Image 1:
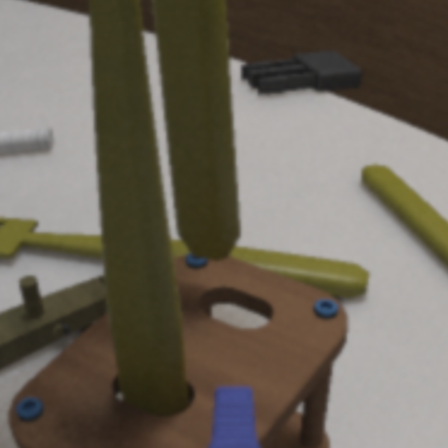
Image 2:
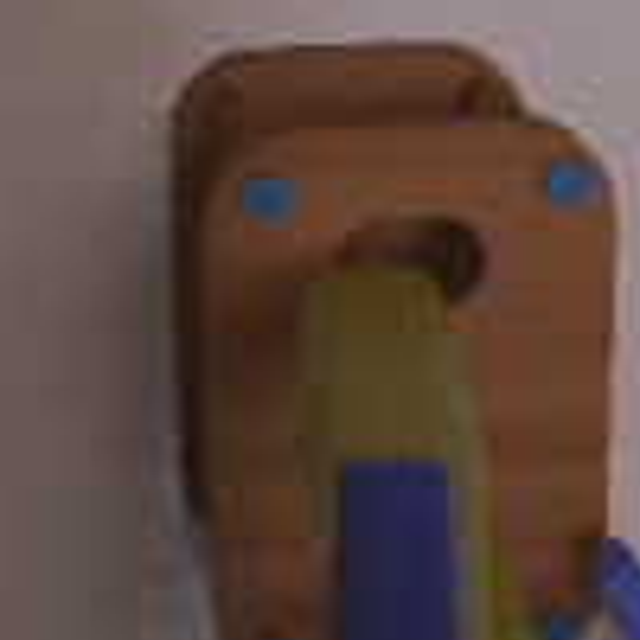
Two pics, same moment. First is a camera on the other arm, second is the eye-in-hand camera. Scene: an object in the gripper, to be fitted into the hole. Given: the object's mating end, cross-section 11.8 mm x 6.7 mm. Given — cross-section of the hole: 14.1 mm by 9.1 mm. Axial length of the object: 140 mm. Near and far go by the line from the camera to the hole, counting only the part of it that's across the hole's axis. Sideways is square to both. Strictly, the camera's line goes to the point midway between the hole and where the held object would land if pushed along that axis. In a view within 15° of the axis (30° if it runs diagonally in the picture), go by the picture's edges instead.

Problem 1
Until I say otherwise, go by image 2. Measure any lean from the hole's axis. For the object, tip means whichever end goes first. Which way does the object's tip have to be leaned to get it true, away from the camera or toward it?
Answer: Toward
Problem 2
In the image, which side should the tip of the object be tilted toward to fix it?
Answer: Left
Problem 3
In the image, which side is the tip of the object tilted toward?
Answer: Right
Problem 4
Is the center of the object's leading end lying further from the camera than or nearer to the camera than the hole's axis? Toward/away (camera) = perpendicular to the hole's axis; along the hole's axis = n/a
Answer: nearer
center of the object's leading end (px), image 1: (210, 254)
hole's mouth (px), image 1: (235, 306)
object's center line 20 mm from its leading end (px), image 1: (200, 143)
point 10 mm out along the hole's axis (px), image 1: (235, 261)
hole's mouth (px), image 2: (411, 265)
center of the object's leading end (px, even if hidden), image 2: (370, 294)
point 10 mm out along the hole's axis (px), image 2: (432, 298)
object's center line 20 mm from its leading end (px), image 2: (376, 346)
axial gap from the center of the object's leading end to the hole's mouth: 9.3 mm
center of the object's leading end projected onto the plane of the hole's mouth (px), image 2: (353, 264)
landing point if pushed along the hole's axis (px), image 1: (211, 295)
